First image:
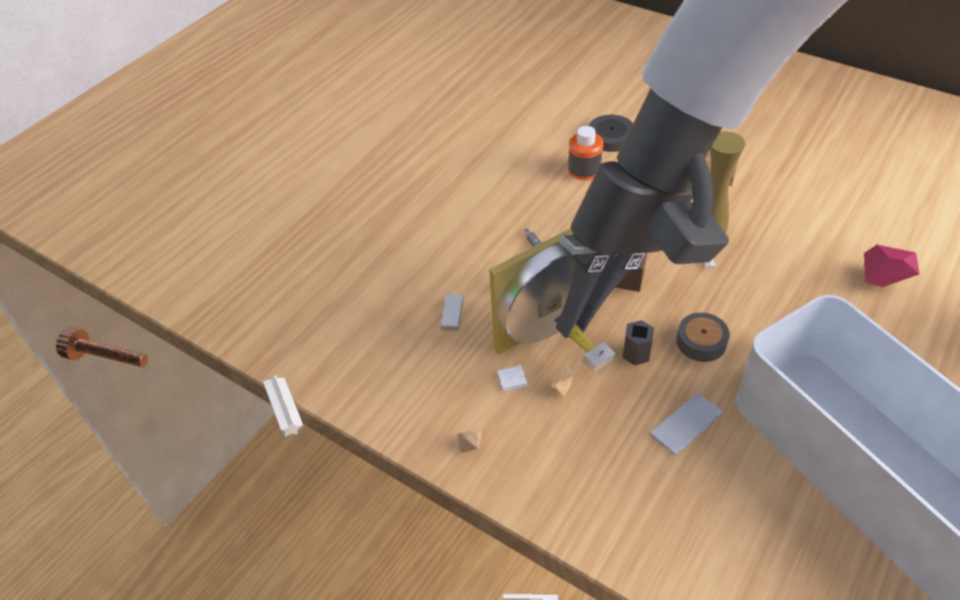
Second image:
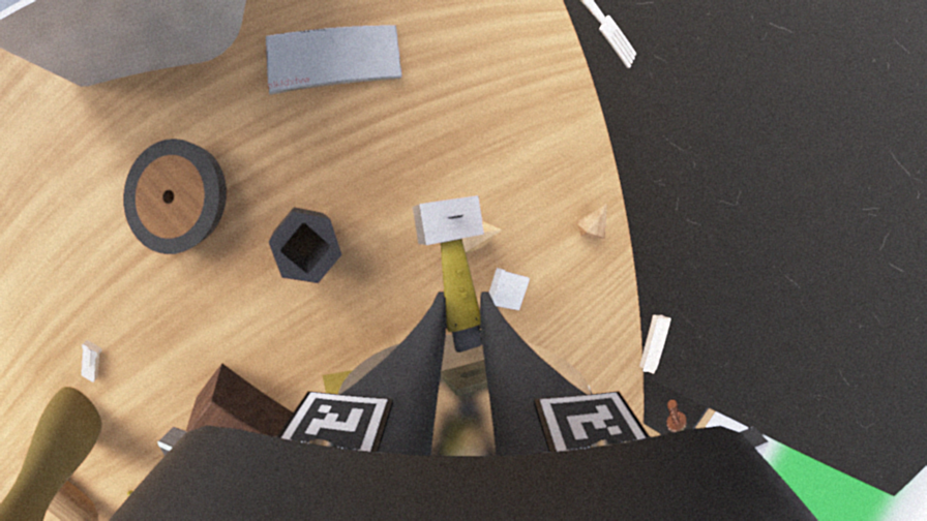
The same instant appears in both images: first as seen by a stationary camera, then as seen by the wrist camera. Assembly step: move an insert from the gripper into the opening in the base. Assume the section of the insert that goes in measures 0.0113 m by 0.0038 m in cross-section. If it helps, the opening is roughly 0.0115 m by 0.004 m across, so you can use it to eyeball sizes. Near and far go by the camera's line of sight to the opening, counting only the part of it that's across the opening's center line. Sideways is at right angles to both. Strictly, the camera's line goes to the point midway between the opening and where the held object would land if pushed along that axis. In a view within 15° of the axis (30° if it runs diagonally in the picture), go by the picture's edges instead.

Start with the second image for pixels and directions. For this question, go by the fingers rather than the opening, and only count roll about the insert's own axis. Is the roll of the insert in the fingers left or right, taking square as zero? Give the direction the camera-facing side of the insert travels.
right
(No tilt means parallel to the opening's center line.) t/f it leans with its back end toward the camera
false
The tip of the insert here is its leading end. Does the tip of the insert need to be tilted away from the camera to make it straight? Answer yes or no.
yes
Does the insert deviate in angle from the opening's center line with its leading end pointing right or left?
right
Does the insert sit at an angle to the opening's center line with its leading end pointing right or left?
right
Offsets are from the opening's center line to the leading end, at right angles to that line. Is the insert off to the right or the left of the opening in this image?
The left
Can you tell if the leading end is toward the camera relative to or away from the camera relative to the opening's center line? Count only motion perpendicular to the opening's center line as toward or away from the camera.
away
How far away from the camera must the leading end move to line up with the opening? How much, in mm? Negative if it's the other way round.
-2
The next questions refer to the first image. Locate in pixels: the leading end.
(558, 316)
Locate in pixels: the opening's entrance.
(551, 307)
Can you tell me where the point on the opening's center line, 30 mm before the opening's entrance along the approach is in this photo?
(572, 330)
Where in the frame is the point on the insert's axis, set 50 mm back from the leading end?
(599, 358)
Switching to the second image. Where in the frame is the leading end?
(468, 347)
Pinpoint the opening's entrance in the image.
(474, 372)
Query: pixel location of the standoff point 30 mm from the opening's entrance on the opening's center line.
(474, 300)
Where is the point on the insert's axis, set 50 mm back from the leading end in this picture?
(447, 216)
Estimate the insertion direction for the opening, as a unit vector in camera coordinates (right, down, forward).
[0.00, 0.97, 0.23]
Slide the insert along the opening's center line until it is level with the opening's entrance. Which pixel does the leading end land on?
(468, 369)
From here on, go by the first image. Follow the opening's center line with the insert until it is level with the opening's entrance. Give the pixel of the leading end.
(551, 309)
